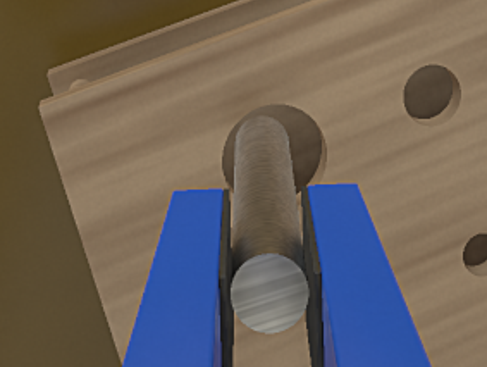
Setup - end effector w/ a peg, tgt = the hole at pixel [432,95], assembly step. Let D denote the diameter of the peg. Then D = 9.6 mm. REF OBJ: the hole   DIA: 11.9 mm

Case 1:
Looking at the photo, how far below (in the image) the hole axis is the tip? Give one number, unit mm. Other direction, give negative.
4.2
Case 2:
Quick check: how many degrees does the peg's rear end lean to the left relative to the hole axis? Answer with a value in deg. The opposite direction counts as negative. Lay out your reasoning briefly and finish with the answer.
Tip at (261, 143)
30 mm back along its center line: (265, 220)
If it were straight, that would be at (297, 217)
The difference has a component of 31.0 px to the left
At about 6.79 px/mm, that's 31.0 / 6.79 = 4.6 mm
Its rear end leans asin(4.6 / 30) = 9° that way, so its tip points to the right
=> 9
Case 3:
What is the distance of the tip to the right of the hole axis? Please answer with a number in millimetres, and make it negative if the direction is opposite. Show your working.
Tip at (261, 143), hole at (432, 95)
Gap along the axis ≈ 8.2 mm
Pushed straight in, it lands at (254, 127)
Its miss has a component of 178.1 px to the left
Scale that way ≈ 5.05 px/mm
Offset = 178.1 / 5.05 = 35.3 mm
=> -35.3
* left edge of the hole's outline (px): (403, 97)
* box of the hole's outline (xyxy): [403, 64, 461, 126]
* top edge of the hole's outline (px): (432, 64)
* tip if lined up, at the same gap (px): (448, 108)
